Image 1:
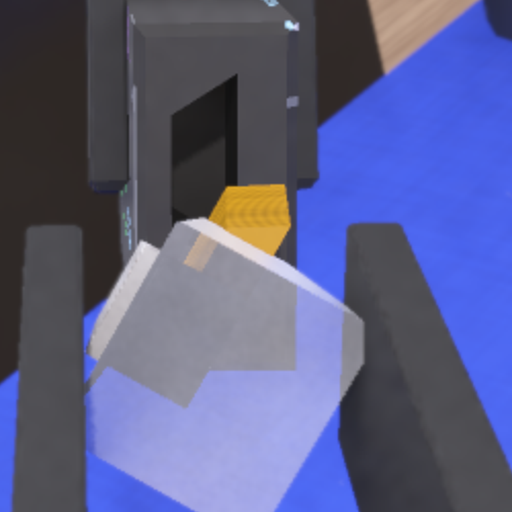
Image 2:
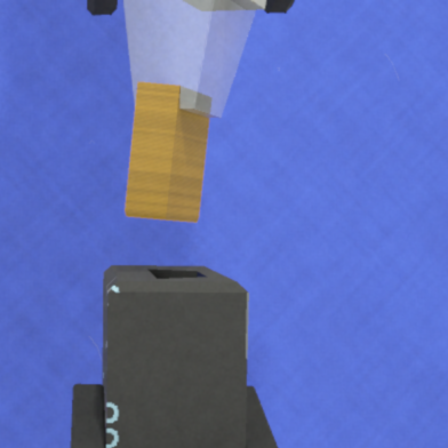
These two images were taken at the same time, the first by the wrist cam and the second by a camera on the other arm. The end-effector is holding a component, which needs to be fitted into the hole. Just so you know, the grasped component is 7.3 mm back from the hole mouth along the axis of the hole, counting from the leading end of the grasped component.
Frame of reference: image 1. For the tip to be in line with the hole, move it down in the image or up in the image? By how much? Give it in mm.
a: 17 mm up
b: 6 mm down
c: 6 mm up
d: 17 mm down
c
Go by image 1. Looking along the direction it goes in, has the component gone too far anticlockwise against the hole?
No
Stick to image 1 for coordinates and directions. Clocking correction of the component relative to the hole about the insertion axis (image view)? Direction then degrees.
CCW 29 deg
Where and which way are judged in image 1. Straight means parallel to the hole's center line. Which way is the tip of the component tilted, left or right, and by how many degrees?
Right, 5 degrees
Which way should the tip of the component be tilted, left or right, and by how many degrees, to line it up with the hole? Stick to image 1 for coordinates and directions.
Left, 5 degrees
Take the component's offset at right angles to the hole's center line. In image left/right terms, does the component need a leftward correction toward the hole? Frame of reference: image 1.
Yes
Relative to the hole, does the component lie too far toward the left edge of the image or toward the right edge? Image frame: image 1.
It lies too far toward the right edge.
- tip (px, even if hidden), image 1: (219, 246)
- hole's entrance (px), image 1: (204, 175)
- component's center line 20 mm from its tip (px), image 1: (218, 301)
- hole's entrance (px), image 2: (176, 273)
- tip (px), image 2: (167, 220)
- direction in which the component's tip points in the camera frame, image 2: [-0.09, 0.99, 0.11]
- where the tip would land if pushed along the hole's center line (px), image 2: (166, 271)
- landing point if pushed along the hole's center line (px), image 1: (214, 228)
